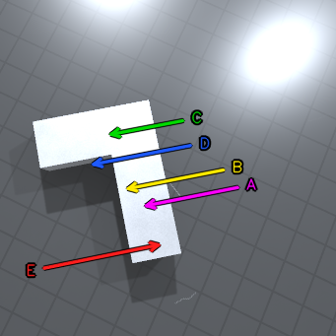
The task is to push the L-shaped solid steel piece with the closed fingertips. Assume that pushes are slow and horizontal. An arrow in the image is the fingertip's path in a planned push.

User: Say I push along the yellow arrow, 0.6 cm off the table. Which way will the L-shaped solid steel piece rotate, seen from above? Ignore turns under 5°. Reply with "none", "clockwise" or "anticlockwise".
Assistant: clockwise
